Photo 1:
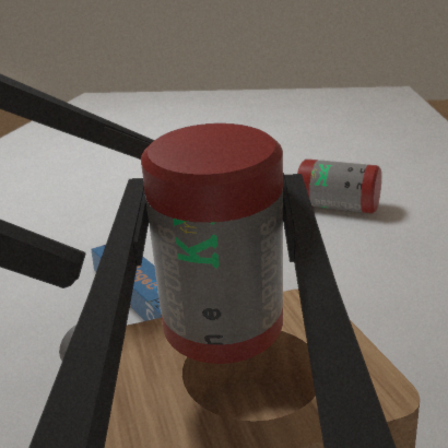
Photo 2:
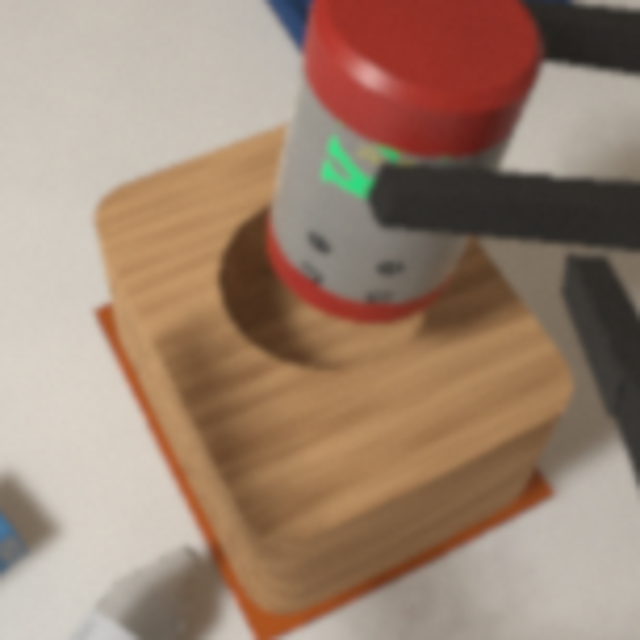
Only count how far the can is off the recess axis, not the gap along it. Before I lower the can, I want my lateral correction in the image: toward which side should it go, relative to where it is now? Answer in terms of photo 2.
The left.
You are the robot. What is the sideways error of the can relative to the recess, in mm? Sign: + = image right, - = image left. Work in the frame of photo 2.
+6.6 mm
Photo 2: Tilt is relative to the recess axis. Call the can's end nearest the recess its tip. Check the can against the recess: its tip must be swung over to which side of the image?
Right
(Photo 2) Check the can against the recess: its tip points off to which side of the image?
Left
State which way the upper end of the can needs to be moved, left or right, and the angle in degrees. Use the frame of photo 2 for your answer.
Left, 7 degrees
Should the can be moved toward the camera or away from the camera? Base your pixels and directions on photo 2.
away from the camera
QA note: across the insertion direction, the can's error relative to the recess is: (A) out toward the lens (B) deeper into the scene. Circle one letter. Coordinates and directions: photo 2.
A
